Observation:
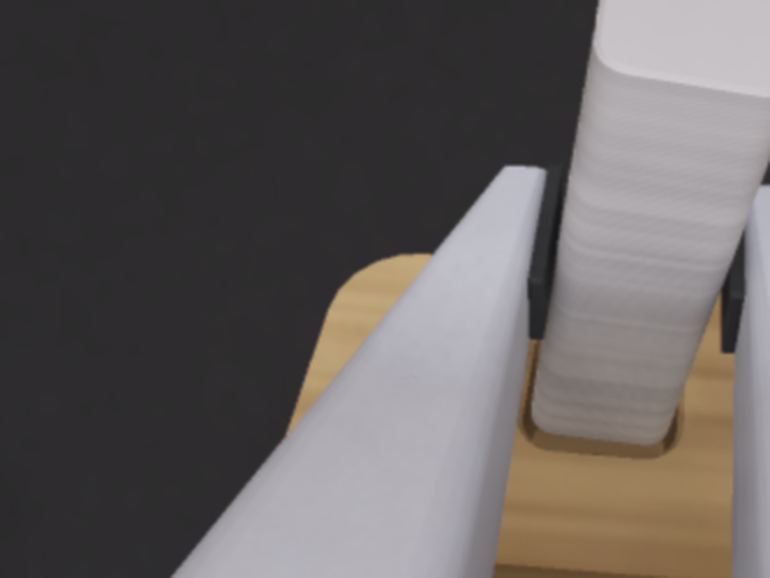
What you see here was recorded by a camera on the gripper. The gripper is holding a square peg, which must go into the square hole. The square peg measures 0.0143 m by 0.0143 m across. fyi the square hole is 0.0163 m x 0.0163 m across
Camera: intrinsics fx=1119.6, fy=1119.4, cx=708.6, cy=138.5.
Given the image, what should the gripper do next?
Swing the square peg's tail end 4.4° left and 4.7° farther from the camera, pivoting on its bottom. Move the square peg 0.0009 m farther from the camera. Then push it straight in.

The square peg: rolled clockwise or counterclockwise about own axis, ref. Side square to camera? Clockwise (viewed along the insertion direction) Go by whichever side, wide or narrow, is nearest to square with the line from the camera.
counterclockwise
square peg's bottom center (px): [604, 378]
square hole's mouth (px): [604, 382]
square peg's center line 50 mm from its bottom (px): [693, 43]
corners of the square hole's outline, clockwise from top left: [539, 314], [683, 328], [676, 457], [517, 443]
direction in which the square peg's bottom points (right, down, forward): [-0.20, 0.65, 0.74]
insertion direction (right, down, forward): [-0.12, 0.72, 0.69]
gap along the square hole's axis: 0.0022 m
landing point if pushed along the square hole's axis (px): [603, 389]
